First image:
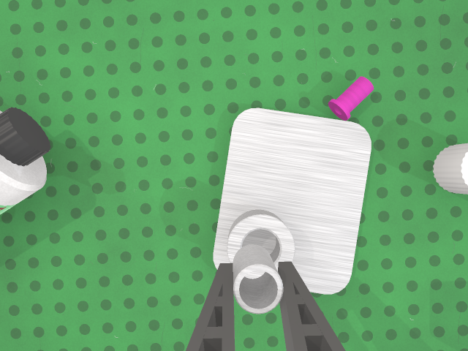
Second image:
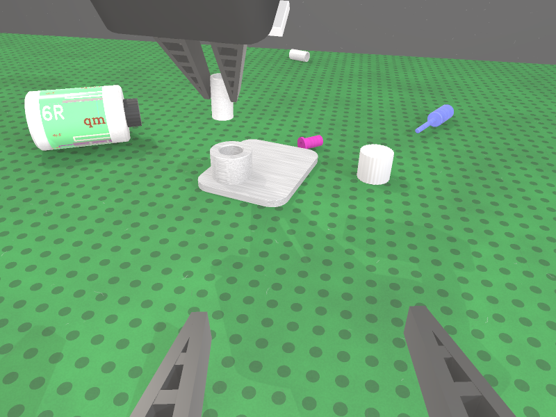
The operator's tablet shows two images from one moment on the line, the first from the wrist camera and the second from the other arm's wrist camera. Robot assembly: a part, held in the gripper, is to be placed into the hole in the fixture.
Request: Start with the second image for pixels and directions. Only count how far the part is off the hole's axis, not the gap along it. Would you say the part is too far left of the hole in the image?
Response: Yes

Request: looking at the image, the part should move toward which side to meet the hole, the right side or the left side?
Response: the right side

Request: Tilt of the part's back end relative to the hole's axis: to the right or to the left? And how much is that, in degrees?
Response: Right, 1°

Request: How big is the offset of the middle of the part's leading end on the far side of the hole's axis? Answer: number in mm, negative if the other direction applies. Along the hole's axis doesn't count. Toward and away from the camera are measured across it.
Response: +2

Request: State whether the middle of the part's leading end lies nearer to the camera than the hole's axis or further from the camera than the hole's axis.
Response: Further

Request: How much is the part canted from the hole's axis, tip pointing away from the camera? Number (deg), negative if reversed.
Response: 0
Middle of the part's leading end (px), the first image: [252, 263]
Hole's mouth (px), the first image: [261, 248]
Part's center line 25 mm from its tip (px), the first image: [257, 285]
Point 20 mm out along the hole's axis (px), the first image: [264, 260]
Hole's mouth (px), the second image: [231, 149]
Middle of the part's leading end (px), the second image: [222, 116]
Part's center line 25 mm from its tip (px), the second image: [221, 81]
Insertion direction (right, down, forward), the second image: [-0.02, 0.84, 0.54]
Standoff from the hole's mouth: 25 mm
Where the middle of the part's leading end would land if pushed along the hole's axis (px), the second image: [224, 148]
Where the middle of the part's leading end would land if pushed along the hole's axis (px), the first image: [250, 249]
